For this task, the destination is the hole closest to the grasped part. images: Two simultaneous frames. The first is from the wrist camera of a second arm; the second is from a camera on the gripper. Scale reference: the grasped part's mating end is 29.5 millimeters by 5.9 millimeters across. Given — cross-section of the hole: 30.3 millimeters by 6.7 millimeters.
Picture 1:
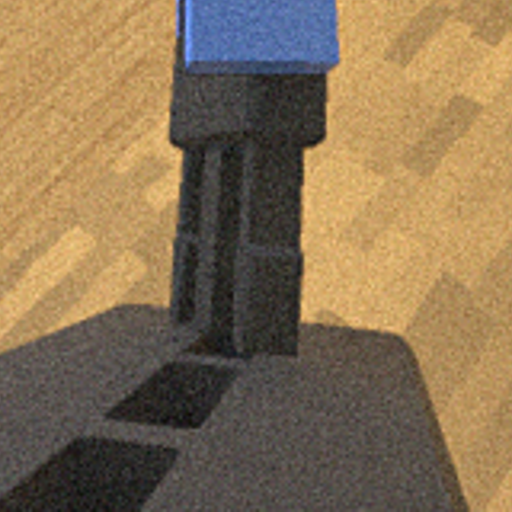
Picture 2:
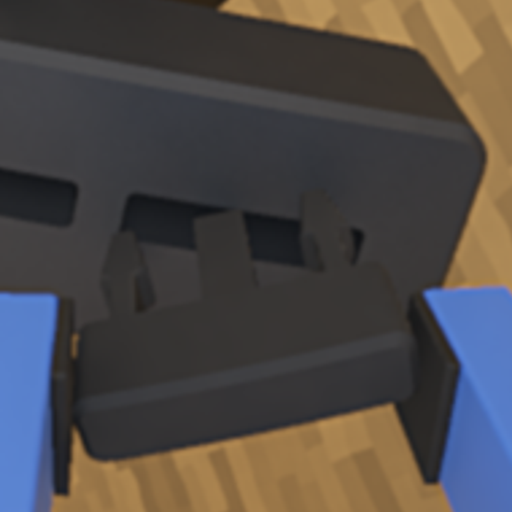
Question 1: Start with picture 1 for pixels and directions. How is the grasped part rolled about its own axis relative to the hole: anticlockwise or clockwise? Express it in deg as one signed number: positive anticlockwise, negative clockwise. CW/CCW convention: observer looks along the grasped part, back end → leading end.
+24.6

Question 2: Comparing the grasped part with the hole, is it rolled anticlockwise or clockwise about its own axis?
Anticlockwise

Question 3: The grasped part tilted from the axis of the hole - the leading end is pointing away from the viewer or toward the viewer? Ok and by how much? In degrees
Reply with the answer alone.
1.3° toward

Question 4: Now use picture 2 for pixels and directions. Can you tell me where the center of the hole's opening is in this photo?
(243,235)

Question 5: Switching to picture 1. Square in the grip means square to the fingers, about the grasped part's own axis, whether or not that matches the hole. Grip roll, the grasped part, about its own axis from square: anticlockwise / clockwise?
Anticlockwise

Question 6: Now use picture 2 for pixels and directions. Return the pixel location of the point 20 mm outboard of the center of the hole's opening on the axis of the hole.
(257,329)

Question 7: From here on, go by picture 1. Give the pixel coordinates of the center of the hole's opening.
(231,339)

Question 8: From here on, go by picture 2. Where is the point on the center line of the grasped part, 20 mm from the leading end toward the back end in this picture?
(236,327)

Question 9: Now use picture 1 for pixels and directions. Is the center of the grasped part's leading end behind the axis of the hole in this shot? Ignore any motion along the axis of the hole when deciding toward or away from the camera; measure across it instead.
No

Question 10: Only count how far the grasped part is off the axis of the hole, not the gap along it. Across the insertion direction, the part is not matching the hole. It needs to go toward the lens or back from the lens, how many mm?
Back from the lens, 2.8 mm.

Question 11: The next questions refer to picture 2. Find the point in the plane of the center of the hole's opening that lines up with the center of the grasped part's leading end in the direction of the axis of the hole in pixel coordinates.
(221,230)

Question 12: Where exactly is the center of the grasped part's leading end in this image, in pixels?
(221,231)

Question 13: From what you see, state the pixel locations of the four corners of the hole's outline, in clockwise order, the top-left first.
(127,190), (367,230), (352,274), (117,238)

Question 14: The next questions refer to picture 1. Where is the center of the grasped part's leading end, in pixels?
(227,337)

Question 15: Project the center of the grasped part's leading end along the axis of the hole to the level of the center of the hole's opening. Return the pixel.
(227,341)

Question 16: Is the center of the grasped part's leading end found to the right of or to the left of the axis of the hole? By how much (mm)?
0.5 mm left

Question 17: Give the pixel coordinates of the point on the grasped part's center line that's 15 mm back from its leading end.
(236,185)

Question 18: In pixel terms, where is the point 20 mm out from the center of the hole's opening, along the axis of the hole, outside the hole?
(241,143)
